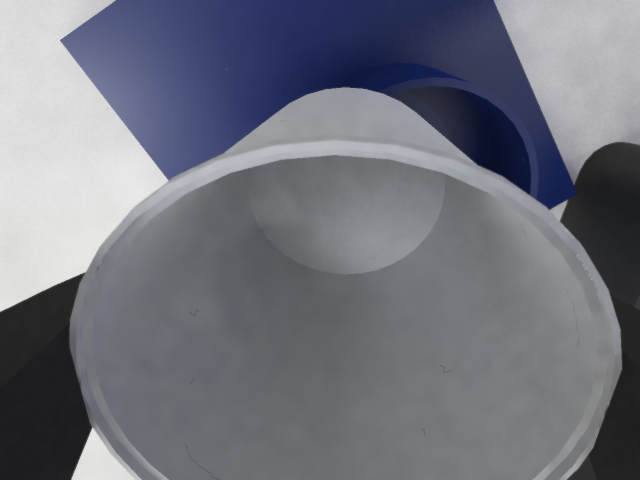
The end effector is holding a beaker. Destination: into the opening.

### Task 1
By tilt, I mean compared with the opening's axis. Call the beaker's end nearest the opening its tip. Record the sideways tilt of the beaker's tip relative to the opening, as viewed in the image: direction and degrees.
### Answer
Right, 8.2°
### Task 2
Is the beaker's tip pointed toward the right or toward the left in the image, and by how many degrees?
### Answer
Toward the right, 8.2°
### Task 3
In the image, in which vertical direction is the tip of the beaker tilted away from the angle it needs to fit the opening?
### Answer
Up
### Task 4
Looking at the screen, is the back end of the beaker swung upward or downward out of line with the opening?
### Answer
downward
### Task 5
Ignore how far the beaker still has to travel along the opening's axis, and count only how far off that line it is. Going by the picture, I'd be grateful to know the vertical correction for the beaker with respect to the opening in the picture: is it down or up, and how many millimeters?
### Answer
Down, 4.4 mm
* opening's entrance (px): (425, 197)
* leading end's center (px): (345, 189)
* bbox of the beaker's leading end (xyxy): [244, 88, 448, 274]
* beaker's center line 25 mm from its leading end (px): (343, 235)
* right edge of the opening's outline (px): (529, 194)
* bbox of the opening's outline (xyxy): [318, 86, 531, 292]
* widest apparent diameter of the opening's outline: 221 px
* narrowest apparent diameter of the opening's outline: 197 px
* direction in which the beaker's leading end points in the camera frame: [0.06, -0.48, 0.87]
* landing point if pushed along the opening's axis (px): (342, 184)
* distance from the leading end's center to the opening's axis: 23.5 mm
